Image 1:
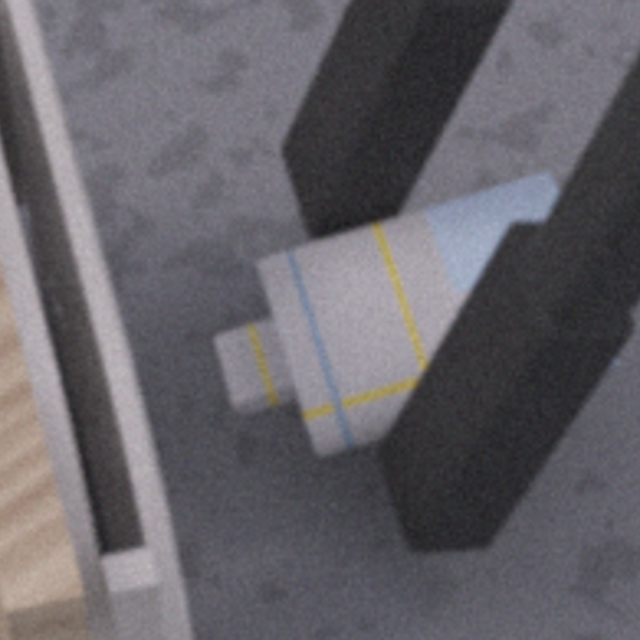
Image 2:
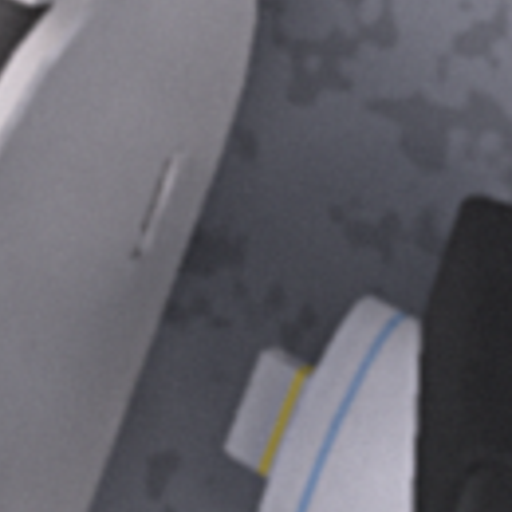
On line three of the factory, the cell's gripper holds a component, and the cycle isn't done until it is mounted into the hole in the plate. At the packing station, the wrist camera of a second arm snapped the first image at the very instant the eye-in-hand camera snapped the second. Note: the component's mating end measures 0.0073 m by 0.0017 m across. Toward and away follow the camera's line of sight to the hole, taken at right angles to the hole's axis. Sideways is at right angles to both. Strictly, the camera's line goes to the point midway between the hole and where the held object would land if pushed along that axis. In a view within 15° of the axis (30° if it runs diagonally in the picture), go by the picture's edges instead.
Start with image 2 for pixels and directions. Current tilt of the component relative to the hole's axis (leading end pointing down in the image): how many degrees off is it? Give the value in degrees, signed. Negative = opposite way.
-3
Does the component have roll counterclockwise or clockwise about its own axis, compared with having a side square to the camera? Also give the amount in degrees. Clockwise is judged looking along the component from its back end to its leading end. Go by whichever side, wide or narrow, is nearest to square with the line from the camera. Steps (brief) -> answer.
Across its leading end, its midline runs from (229, 447) to (268, 348)
Square to the camera, that would run from (220, 448) to (277, 348)
So it's rolled about 24° counterclockwise
Answer: 24 degrees counterclockwise
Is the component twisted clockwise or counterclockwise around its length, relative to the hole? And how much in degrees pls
1 degree clockwise
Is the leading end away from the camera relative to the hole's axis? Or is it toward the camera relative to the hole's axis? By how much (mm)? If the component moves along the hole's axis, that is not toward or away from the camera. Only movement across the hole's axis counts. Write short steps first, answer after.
Image 2: leading end at (248, 398), hole at (155, 209)
Image 1: leading end at (225, 376), hole at (77, 291)
Let g be the gap along the axis, d the offset away from image 2's camera, and s the offset downward in image 2
s ≈ 8.3 mm
In image 2 it looks 11.1 mm out along the axis: 0.95 g + 0.3 d - 0.01 s = 11.1
In image 1 it looks 9.0 mm across the axis (down is positive): 0.88 d + 0.47 s = 9.0
Solving: g = 9.9 mm, d = 5.8 mm
Answer: 5.8 mm away
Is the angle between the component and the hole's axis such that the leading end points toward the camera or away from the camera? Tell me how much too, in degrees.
8 degrees away
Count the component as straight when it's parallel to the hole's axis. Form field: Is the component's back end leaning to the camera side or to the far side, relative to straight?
The back end leans 8° to the camera side.
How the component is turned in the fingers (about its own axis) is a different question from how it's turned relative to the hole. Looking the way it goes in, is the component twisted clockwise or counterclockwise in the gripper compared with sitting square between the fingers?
It's twisted clockwise in the gripper.
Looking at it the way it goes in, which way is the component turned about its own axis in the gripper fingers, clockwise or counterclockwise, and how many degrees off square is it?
8° clockwise
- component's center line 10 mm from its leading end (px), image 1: (344, 339)
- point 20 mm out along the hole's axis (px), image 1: (317, 243)
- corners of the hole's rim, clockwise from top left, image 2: (169, 159), (180, 154), (142, 258), (130, 264)
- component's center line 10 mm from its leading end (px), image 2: (373, 471)
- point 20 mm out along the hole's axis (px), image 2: (426, 337)
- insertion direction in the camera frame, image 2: [-0.90, -0.36, 0.22]
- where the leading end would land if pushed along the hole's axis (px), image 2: (120, 335)
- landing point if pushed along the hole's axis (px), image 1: (104, 400)
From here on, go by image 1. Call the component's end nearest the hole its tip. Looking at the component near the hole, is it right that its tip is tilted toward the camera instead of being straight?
No
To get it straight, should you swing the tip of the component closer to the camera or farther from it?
closer
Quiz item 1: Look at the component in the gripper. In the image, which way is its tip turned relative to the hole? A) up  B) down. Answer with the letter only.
B
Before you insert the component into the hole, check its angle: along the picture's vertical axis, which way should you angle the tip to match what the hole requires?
Up
